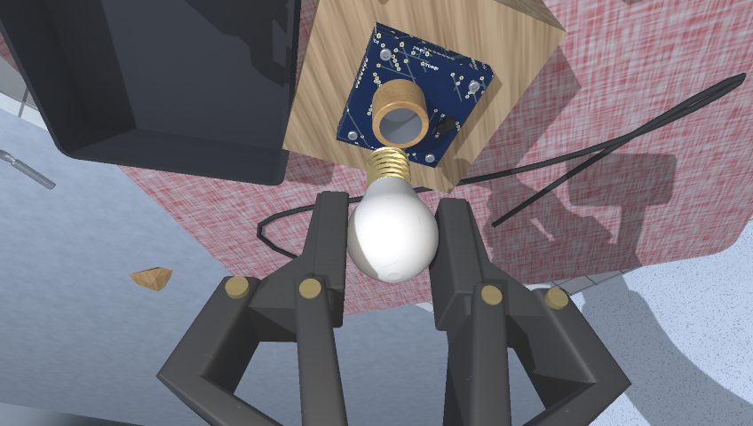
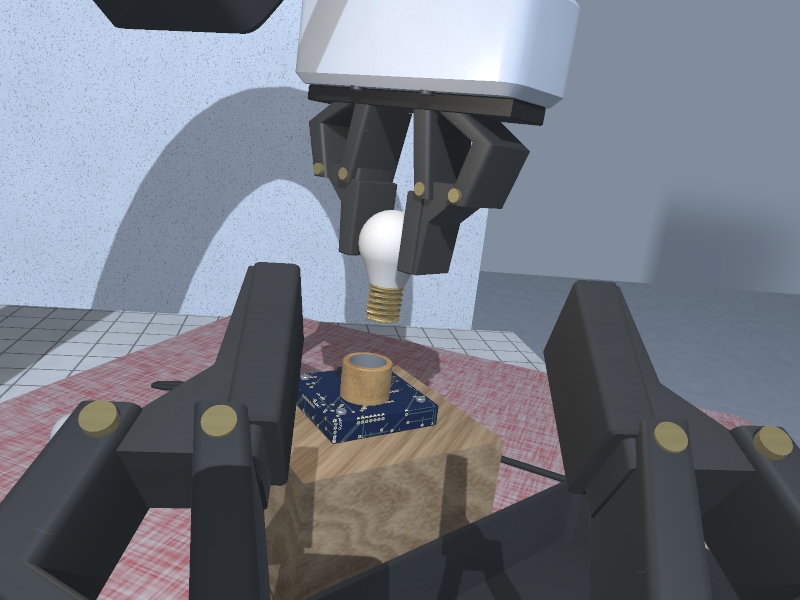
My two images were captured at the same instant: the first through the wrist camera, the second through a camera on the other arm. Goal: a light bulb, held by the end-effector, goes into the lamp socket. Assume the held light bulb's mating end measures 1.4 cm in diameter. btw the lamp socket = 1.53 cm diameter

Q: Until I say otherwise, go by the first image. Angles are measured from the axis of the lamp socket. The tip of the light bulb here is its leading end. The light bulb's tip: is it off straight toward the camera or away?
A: Toward, by 2°.
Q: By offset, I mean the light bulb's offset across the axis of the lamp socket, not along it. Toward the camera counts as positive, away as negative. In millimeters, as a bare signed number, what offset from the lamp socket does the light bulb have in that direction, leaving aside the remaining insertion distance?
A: 1.0
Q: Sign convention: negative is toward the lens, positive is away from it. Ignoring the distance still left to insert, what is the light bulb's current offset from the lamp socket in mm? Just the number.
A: -1.0
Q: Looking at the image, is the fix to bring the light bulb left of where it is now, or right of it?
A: The fix is to bring it right.
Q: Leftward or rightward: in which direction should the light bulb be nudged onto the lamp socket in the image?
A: Rightward
